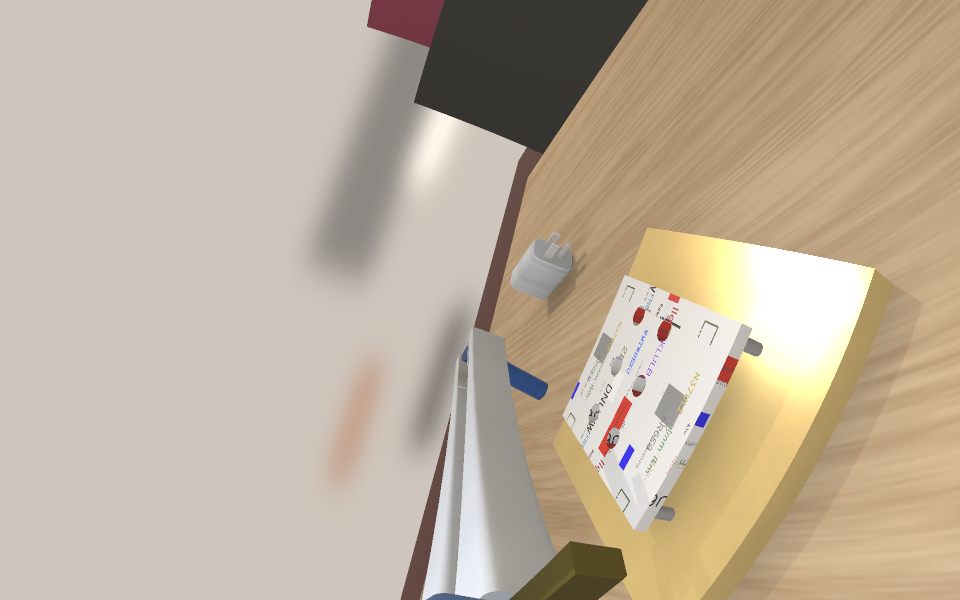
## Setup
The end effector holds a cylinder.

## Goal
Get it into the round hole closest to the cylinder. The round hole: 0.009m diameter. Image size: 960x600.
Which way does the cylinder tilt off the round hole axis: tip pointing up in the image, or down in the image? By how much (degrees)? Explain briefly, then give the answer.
Tip at (541, 391)
30 mm back along its center line: (482, 359)
If it were straight, that would be at (475, 369)
The difference has a component of 11.4 px up in the image
At about 2.5 px/mm, that's 11.4 / 2.5 = 4.6 mm
Its rear end leans asin(4.6 / 30) = 9° that way, so its tip points down in the image
Final answer: 9 degrees down

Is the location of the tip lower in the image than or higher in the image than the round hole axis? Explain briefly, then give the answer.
Tip at (541, 391), round hole at (593, 413)
Gap along the axis ≈ 28.0 mm
Pushed straight in, it lands at (598, 408)
Its miss has a component of 5.7 px up in the image
Scale that way ≈ 2.26 px/mm
Offset = 5.7 / 2.26 = 2.5 mm
Final answer: higher

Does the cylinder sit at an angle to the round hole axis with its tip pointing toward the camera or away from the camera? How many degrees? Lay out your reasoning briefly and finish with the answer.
If it were straight, the cylinder would be seen about 69° from end-on
It's seen about 62° from end-on
Its rear end leans 69 - 62 = 7° toward the camera, so its tip points away from the camera
Final answer: 7 degrees away

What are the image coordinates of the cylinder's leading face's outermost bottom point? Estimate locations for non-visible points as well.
(537, 399)

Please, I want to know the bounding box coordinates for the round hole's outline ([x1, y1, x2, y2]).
[588, 403, 599, 423]

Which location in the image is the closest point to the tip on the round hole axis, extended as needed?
(538, 396)
